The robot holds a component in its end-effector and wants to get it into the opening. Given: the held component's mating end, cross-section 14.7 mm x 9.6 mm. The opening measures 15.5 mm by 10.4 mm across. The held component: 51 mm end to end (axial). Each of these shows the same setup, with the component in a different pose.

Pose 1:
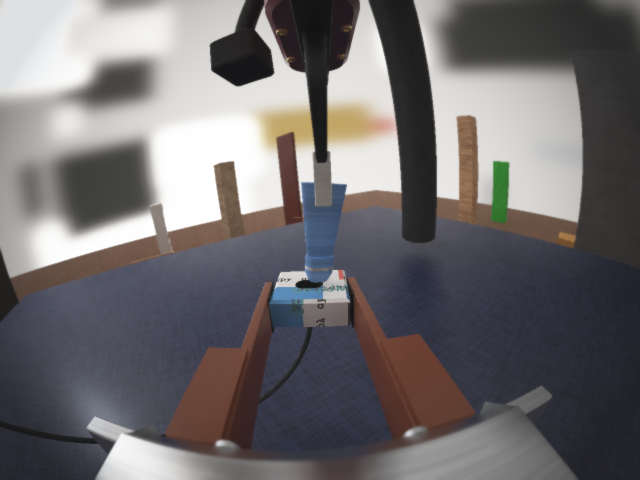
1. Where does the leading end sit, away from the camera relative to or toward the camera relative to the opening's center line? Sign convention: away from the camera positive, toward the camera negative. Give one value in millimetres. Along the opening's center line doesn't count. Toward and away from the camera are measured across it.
-1.6

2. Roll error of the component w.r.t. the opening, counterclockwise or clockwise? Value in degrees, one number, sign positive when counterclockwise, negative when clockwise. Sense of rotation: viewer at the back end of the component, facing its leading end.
13.5

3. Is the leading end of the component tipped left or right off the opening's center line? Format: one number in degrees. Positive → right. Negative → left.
-6.5
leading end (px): (318, 279)
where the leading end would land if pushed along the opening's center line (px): (318, 284)

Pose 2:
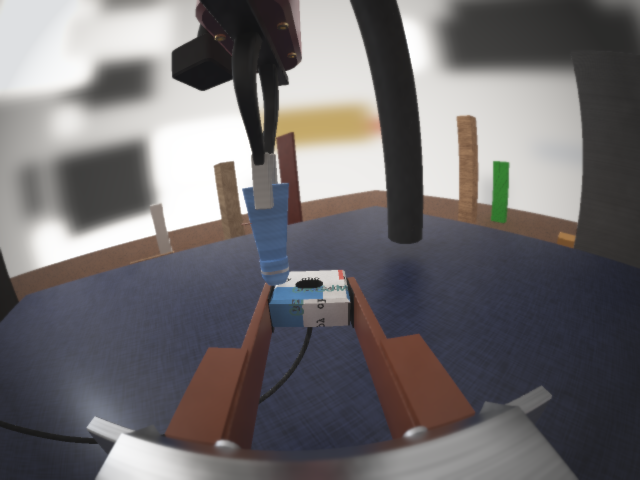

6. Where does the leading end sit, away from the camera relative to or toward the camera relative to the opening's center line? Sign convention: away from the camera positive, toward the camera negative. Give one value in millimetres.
-2.0

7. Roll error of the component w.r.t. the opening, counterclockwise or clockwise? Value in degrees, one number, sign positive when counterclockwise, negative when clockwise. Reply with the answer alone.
19.8

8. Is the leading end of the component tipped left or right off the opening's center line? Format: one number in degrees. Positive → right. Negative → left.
0.6
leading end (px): (276, 282)
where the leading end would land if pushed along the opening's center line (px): (277, 288)
